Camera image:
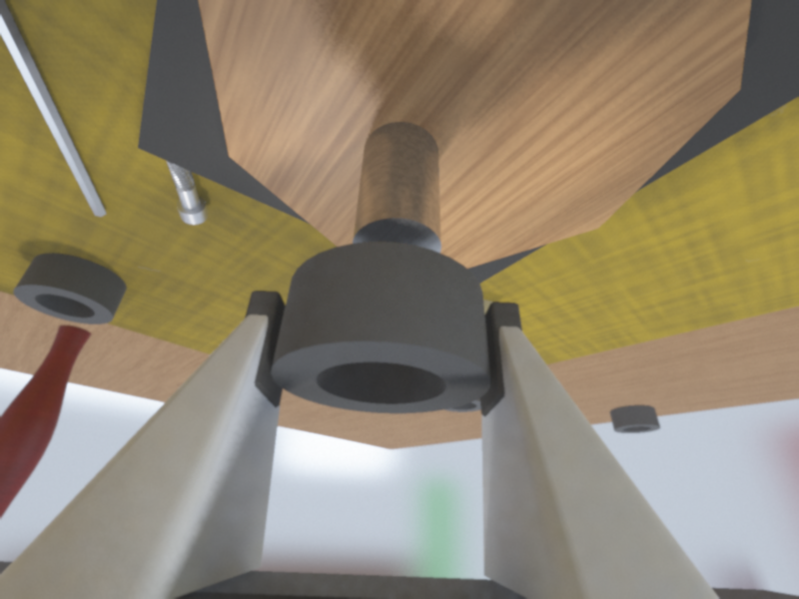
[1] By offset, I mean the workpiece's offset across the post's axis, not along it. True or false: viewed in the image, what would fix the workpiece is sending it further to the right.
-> True
